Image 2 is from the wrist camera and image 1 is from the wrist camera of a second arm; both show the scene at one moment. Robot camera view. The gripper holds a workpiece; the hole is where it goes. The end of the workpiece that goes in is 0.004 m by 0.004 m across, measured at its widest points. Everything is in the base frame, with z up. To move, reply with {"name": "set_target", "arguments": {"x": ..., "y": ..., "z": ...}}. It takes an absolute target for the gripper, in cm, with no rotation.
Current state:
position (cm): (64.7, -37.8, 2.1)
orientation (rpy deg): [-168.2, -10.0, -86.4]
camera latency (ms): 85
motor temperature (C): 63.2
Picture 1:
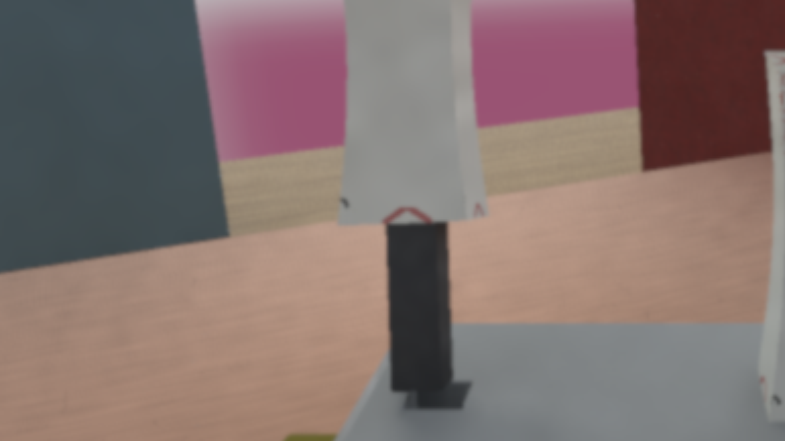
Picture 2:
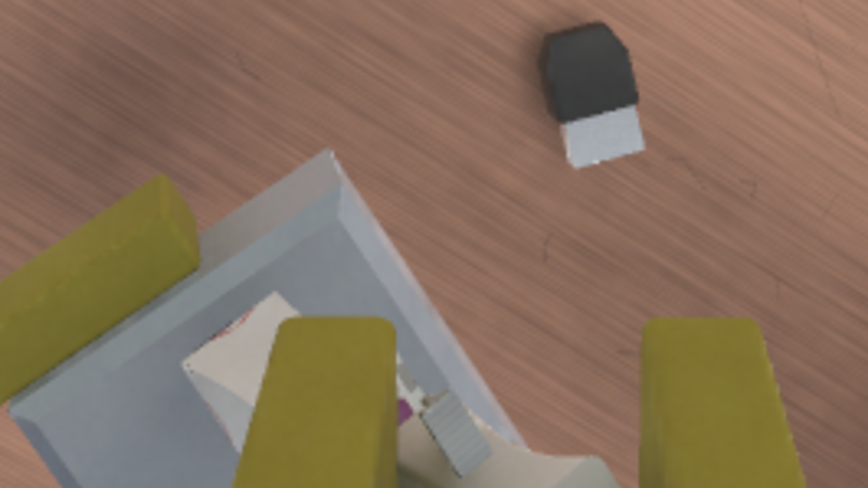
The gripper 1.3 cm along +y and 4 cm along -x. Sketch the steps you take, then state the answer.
Now at (64.7, -37.8, 2.1)
Move by (-4.0, 1.3, 0.0)
x: 64.7 - 4.0 = 60.7
y: -37.8 + 1.3 = -36.5
z: 2.1 + 0.0 = 2.1
Answer: {"name": "set_target", "arguments": {"x": 60.7, "y": -36.5, "z": 2.1}}
